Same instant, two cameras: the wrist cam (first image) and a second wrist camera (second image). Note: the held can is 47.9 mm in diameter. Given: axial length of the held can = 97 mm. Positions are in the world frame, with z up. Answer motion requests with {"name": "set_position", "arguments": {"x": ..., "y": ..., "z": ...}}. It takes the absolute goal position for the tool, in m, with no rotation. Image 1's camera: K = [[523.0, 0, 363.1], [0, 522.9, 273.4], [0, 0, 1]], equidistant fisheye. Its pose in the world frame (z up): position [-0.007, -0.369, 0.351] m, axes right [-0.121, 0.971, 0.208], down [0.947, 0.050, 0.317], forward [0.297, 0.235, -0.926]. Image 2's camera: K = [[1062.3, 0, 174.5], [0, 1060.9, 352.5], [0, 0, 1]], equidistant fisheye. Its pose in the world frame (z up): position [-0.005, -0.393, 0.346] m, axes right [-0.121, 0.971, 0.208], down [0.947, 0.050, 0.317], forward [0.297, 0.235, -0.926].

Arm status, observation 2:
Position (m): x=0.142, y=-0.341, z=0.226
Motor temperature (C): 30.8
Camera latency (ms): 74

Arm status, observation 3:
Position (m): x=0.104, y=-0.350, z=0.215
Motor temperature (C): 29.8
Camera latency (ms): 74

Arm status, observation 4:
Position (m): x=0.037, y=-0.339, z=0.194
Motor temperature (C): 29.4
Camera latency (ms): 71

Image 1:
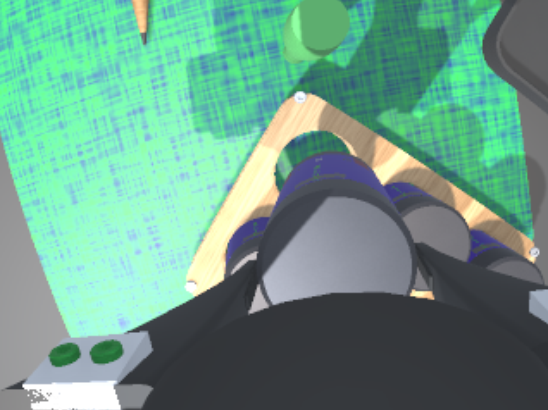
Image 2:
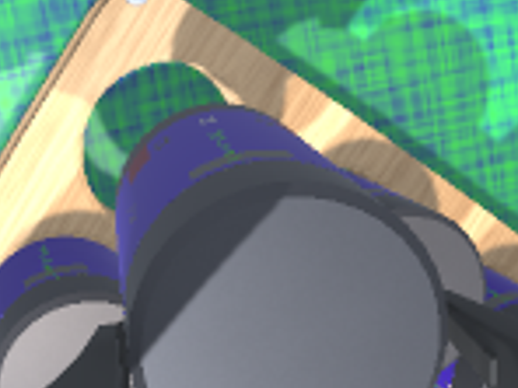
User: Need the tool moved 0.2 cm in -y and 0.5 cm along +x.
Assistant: {"name": "set_position", "arguments": {"x": 0.042, "y": -0.341, "z": 0.194}}

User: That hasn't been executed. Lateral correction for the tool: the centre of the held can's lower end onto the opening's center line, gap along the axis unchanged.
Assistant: {"name": "set_position", "arguments": {"x": 0.032, "y": -0.339, "z": 0.194}}
